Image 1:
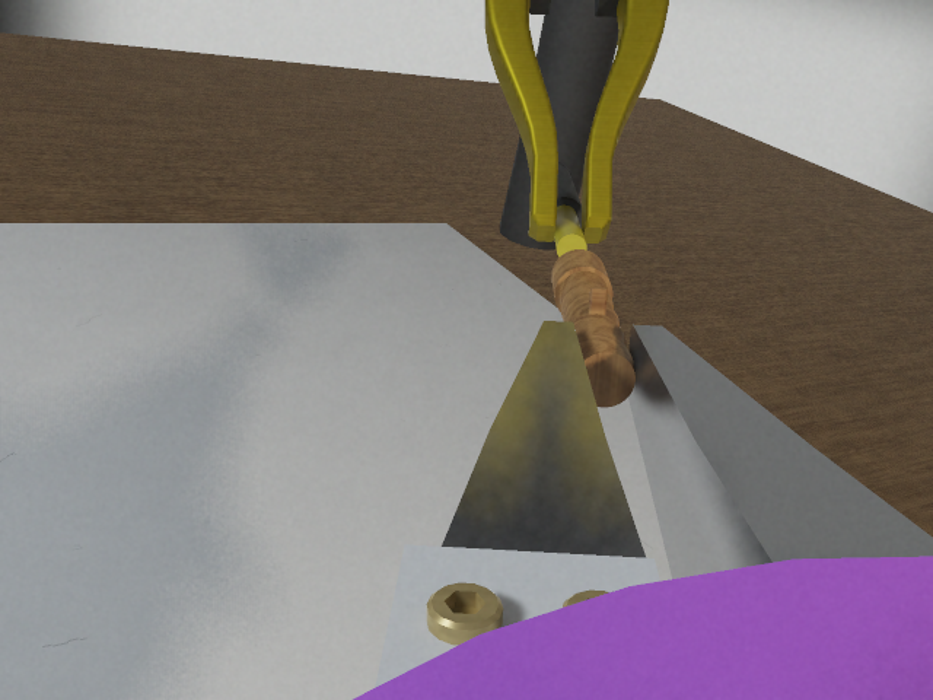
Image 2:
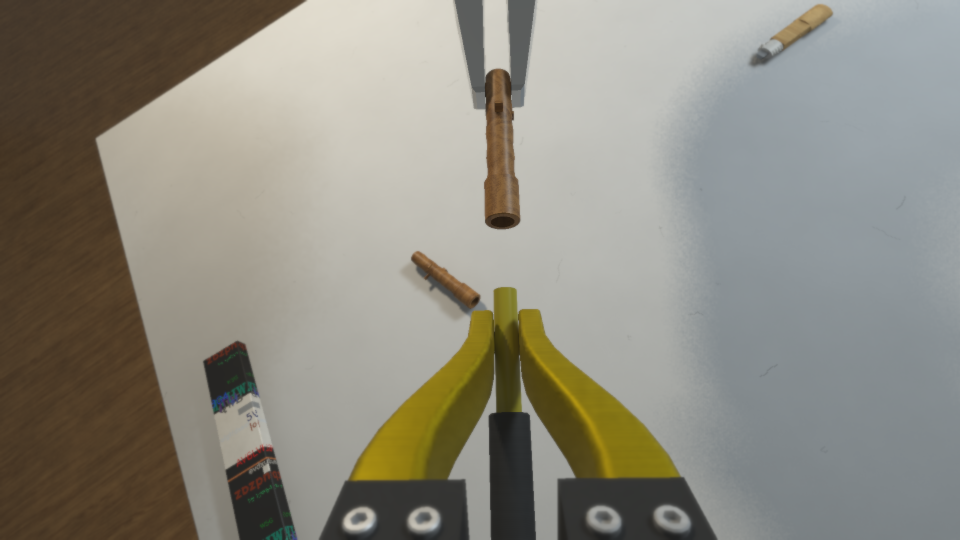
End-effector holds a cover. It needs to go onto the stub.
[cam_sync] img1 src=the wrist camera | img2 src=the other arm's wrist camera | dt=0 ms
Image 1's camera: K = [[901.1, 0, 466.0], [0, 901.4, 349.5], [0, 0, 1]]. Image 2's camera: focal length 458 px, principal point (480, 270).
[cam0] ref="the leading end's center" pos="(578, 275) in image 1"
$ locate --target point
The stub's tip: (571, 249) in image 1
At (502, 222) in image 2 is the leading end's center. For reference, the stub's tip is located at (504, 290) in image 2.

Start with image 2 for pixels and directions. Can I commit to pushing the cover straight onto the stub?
Yes. It's lined up and straight, so slide it straight on.
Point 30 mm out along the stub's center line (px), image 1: (580, 283)
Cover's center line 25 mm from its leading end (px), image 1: (587, 310)
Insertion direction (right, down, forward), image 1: [0.05, -0.34, 0.94]
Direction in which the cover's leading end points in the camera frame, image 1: [0.05, -0.34, 0.94]
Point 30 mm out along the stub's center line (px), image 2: (502, 204)
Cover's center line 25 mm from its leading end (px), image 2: (500, 156)
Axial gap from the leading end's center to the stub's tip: 23 mm
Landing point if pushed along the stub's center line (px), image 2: (504, 290)
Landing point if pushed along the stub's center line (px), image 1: (571, 249)
